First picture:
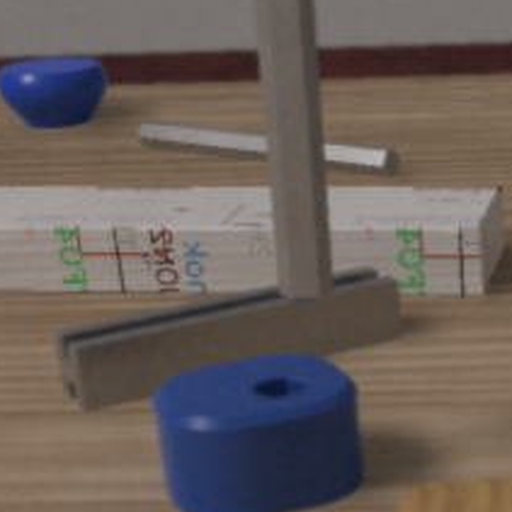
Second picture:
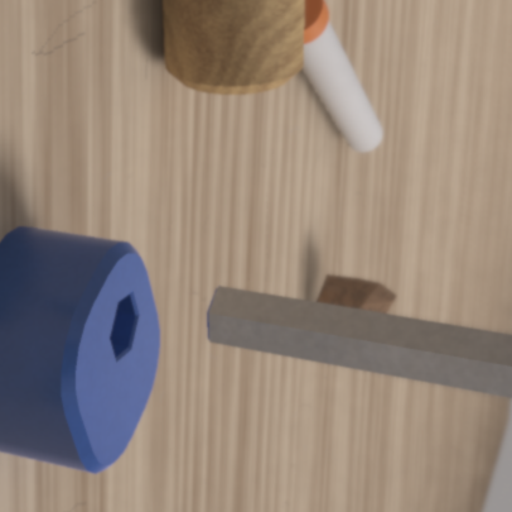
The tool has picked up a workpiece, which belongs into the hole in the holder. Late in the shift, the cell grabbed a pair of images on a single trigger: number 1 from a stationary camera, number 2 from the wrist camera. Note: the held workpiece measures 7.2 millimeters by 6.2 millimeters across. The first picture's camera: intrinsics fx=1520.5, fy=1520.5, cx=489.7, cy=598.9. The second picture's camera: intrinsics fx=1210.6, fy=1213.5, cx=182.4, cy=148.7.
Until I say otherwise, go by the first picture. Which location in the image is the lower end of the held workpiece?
(306, 294)
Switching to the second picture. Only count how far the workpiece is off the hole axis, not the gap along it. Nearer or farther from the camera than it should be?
nearer
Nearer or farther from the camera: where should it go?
farther
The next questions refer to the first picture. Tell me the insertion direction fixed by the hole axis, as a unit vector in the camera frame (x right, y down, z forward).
[0.03, 0.87, 0.48]
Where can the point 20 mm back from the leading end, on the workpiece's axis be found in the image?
(294, 137)
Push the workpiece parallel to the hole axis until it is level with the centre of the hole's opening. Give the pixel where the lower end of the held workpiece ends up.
(314, 380)
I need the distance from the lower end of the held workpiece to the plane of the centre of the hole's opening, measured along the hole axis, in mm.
11.9
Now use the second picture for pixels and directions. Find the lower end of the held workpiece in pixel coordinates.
(216, 313)
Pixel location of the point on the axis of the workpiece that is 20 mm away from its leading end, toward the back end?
(394, 345)
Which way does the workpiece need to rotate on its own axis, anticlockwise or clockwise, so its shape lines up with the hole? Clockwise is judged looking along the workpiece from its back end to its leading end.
Anticlockwise
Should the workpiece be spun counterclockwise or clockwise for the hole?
Counterclockwise
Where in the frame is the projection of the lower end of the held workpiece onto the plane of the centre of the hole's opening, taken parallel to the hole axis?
(118, 297)
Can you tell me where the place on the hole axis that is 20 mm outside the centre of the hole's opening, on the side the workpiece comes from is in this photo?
(290, 356)
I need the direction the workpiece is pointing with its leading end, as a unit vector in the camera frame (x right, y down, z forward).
[-0.92, -0.11, 0.38]
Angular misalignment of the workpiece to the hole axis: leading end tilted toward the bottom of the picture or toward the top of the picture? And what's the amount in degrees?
0°
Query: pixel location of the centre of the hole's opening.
(124, 326)
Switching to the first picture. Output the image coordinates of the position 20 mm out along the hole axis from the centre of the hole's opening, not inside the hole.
(264, 238)
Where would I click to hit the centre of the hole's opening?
(280, 386)
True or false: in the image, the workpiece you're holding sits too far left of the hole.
False
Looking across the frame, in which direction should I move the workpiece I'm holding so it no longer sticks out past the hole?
To the left.
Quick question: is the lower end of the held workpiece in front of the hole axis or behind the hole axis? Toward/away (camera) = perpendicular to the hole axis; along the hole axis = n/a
Behind
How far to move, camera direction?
1.1 mm toward the camera.
